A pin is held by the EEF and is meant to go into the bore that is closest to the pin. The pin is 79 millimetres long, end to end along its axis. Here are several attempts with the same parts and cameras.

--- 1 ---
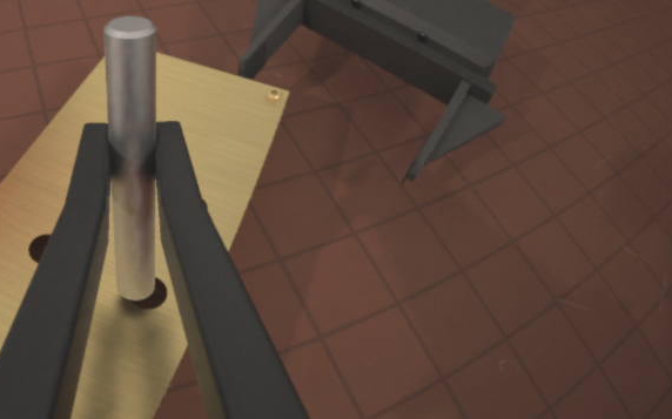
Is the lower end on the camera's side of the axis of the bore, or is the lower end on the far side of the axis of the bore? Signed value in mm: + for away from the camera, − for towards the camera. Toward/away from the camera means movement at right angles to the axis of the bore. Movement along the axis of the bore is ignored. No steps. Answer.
-1.1
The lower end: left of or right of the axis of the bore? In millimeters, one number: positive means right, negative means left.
-3.6
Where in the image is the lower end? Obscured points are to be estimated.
(135, 288)

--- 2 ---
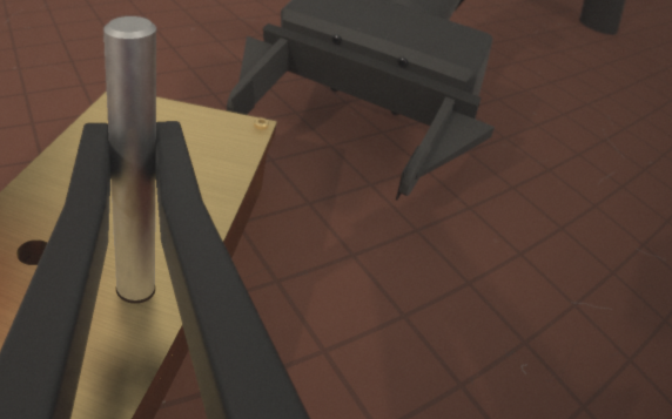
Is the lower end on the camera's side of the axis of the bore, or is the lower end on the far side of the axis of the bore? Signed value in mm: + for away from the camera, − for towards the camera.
0.0
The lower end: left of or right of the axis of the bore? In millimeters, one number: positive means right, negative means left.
0.0
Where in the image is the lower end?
(135, 288)

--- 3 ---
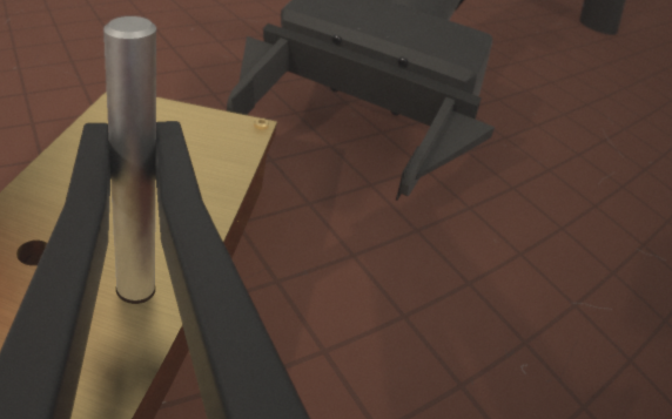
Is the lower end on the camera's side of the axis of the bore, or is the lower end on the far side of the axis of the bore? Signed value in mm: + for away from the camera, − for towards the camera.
0.1
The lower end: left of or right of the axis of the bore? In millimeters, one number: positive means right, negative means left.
0.0
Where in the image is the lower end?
(135, 288)

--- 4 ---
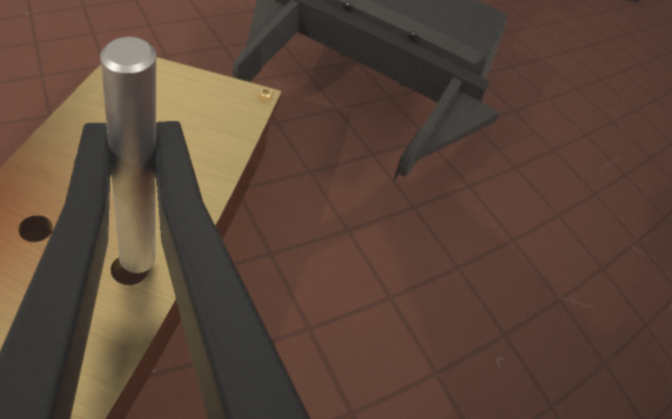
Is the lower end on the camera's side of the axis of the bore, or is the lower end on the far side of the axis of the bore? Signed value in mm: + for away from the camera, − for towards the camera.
2.3
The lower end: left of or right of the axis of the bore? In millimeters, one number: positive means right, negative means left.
2.6
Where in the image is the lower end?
(137, 258)

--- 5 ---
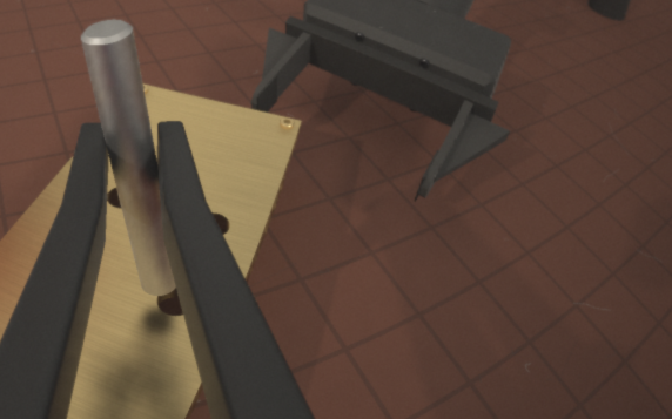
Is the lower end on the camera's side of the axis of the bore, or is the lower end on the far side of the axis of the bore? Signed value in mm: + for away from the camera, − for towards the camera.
-0.9
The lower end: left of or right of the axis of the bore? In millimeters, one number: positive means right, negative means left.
-4.8
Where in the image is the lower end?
(160, 283)

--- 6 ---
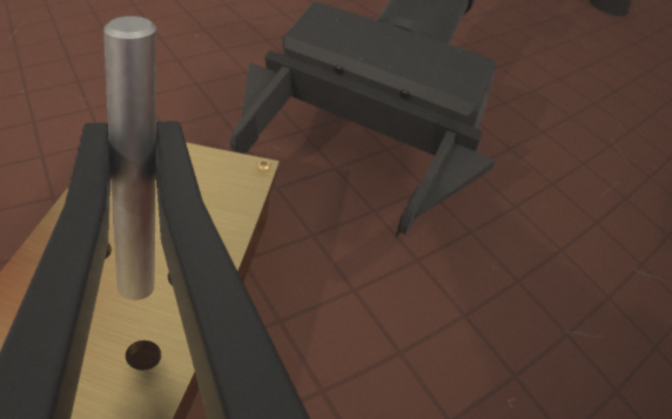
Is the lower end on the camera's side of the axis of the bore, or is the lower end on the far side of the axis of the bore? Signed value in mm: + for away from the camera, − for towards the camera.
7.4
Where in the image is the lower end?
(135, 288)

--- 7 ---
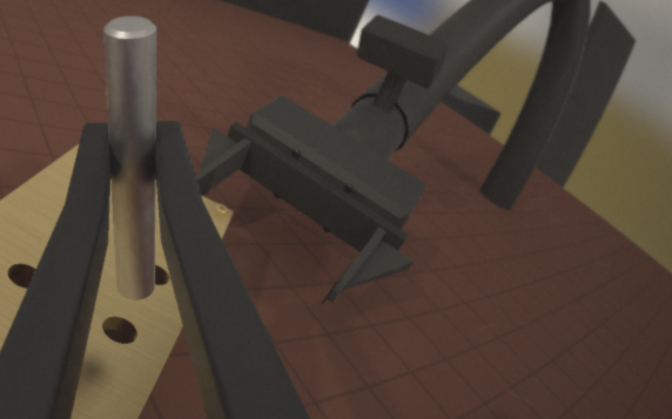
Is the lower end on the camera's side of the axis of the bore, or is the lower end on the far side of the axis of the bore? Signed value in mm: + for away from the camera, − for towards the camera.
-1.4
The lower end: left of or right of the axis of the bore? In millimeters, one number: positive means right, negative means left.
-1.4
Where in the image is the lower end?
(135, 288)
